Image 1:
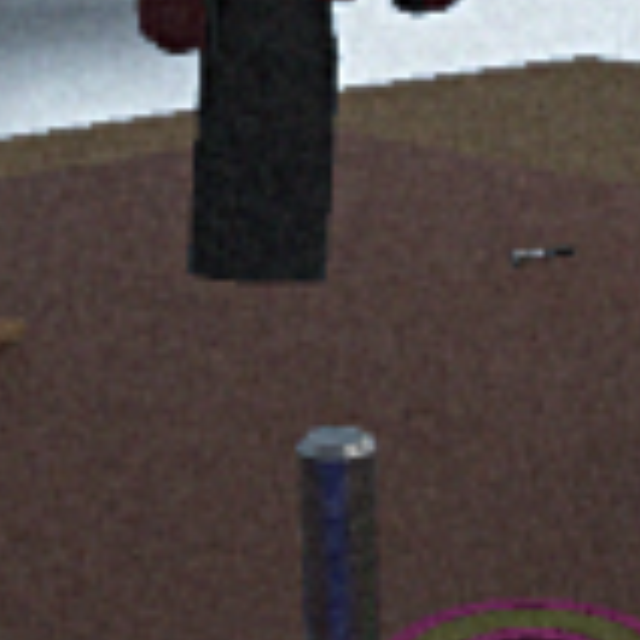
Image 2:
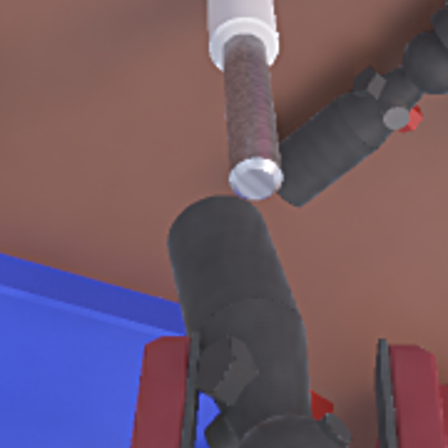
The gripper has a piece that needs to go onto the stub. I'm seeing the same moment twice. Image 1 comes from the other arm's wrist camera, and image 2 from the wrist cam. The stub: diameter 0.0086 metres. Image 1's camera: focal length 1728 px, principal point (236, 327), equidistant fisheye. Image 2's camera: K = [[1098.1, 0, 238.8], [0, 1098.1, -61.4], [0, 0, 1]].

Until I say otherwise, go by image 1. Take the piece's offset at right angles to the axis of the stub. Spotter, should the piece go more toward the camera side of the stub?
Yes
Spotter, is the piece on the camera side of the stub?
No
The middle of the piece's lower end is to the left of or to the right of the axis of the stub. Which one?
Left
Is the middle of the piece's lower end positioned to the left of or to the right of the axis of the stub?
Left
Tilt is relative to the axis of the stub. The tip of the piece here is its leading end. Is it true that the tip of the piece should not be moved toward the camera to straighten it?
Yes
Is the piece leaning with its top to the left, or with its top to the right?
Top to the right
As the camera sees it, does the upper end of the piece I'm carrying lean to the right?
Yes
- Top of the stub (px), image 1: (336, 435)
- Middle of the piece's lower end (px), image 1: (256, 277)
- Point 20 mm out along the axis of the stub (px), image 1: (330, 252)
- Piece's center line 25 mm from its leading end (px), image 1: (270, 38)
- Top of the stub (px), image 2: (256, 184)
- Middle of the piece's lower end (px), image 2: (216, 237)
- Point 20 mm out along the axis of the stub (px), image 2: (264, 273)
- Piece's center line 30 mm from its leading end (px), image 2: (260, 382)
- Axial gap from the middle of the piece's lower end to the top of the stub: 17.1 mm
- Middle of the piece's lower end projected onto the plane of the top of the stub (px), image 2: (214, 163)
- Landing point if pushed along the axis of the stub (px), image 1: (263, 432)
